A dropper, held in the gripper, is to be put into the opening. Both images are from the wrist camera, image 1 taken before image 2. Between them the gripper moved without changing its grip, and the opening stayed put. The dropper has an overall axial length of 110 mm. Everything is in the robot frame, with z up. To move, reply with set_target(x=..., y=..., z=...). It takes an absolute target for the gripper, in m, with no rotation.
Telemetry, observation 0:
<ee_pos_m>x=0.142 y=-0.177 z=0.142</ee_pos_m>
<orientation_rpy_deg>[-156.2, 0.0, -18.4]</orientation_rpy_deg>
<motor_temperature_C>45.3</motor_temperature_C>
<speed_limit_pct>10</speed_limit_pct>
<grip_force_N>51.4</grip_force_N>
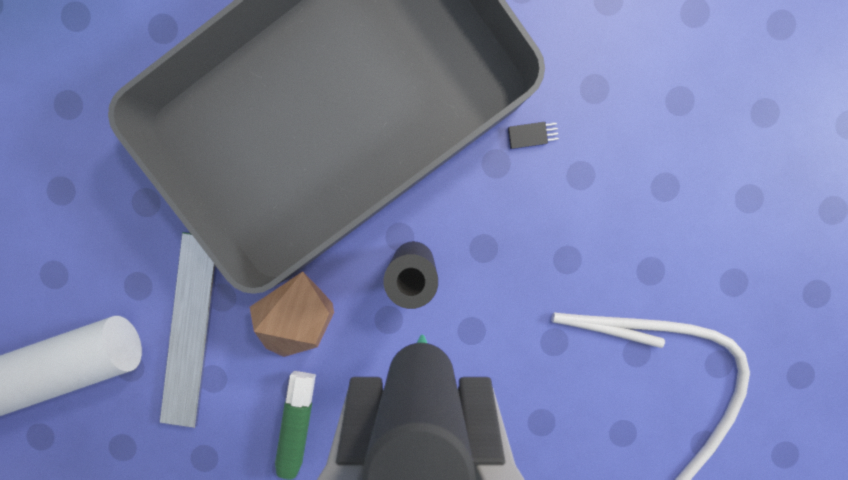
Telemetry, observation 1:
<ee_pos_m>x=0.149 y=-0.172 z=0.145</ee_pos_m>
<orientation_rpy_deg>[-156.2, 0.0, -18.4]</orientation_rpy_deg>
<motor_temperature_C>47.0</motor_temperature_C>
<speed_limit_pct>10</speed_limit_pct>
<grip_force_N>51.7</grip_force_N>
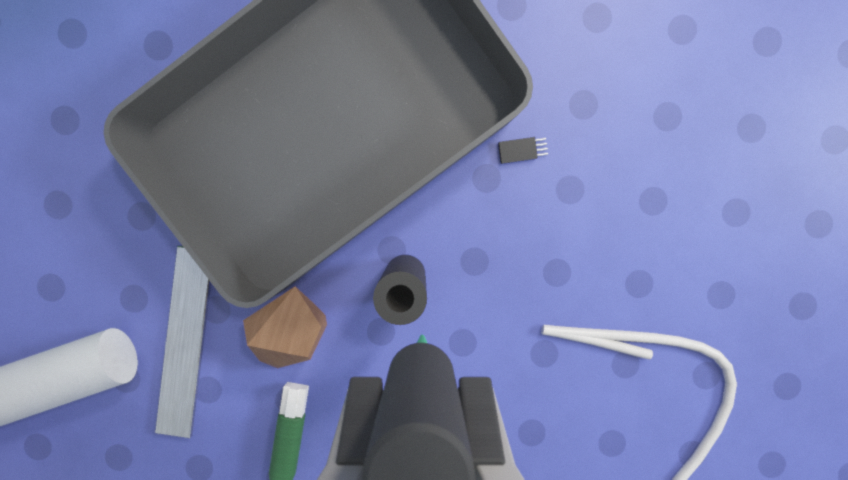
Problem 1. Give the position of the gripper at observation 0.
x=0.142 y=-0.177 z=0.142
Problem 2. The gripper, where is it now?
x=0.149 y=-0.172 z=0.145
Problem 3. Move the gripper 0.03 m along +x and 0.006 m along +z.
set_target(x=0.179, y=-0.172, z=0.151)
